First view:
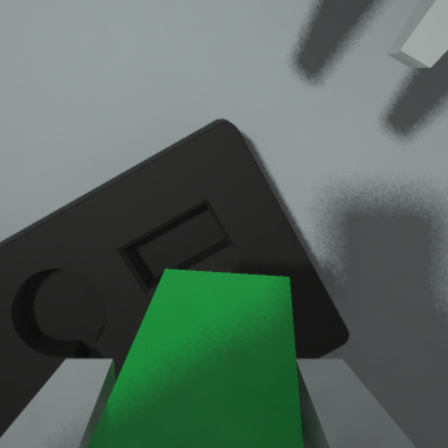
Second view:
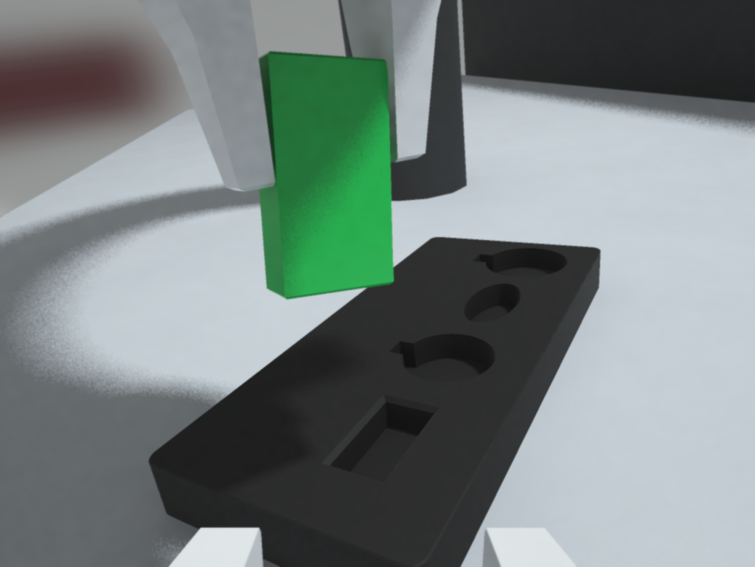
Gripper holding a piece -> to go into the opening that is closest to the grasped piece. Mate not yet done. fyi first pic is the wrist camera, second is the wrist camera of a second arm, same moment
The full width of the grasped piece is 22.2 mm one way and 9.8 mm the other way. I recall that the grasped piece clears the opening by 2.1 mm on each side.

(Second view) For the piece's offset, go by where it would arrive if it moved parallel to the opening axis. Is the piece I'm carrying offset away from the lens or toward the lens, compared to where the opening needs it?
It's offset toward the lens.

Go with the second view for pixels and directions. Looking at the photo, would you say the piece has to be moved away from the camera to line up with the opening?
Yes

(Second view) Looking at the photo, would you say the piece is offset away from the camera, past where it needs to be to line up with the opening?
No

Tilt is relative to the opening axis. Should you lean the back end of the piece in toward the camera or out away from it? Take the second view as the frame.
toward

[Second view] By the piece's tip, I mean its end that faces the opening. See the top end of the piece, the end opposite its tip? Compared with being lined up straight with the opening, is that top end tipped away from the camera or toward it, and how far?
Away from the camera, 11 degrees.

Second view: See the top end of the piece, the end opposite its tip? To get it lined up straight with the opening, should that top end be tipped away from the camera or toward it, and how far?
Toward the camera, 11 degrees.

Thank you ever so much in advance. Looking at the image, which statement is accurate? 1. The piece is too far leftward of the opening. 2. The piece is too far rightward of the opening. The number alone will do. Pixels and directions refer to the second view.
1

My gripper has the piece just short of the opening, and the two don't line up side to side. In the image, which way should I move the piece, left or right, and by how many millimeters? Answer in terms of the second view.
Right, 7 mm

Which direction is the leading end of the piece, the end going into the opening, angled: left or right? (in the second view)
left
